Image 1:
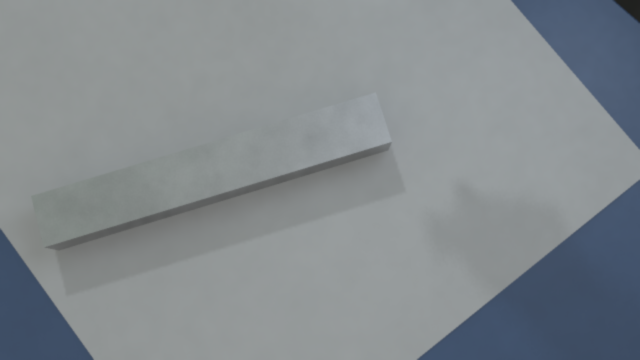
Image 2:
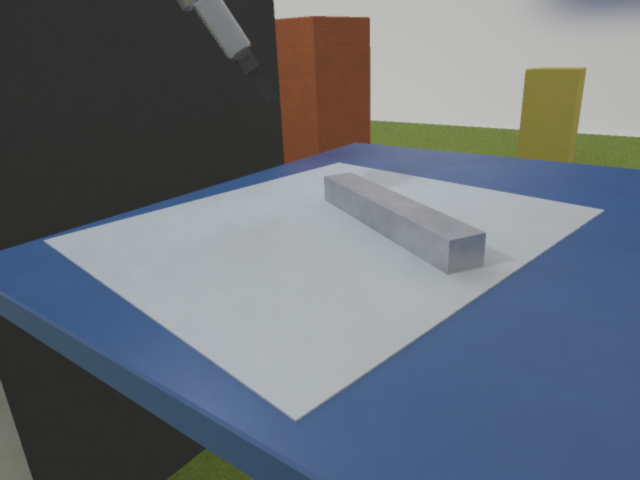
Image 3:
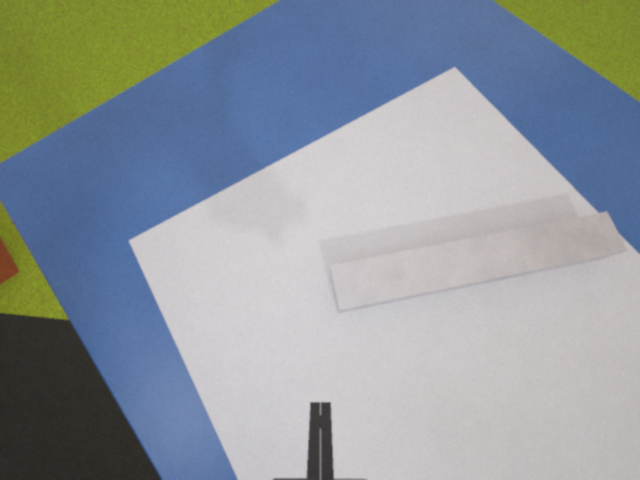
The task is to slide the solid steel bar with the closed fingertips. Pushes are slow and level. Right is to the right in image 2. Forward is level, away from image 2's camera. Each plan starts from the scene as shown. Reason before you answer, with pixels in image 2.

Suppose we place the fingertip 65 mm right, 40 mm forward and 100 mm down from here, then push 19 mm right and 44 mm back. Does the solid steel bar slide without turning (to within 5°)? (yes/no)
Center of mass: (389, 213)
Path: (328, 171) to (344, 179)
Looking along the push, its line passes 4 mm left of the center of mass.
That leaves almost no lever to turn it.
Answer: yes

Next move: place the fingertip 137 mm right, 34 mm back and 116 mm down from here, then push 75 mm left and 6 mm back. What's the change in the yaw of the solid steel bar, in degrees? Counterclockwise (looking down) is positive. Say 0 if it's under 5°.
Center of mass: (389, 213)
Path: (389, 196) to (327, 200)
Looking along the push, its line passes 76 mm right of the center of mass.
Pushing on the right turns it counterclockwise.
Answer: 25

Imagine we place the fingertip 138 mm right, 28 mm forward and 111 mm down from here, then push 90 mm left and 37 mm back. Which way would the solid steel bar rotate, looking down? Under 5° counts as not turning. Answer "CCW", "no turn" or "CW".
Center of mass: (389, 213)
Path: (384, 179) to (315, 190)
Looking along the push, its line passes 124 mm right of the center of mass.
Pushing on the right turns it counterclockwise.
Answer: CCW

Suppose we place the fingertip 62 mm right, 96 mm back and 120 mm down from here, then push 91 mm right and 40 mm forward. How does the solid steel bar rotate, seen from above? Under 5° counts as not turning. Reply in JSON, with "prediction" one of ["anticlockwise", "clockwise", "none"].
Center of mass: (389, 213)
Path: (327, 218) to (405, 204)
Looking along the push, its line passes 40 mm left of the center of mass.
Pushing on the left turns it clockwise.
Answer: {"prediction": "clockwise"}

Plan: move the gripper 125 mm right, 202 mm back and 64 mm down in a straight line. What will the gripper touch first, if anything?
Path of the gripper's tip: (270, 98) to (401, 194)
Height above the table: 126 mm to 62 mm
Nothing is in the way.
Answer: Nothing
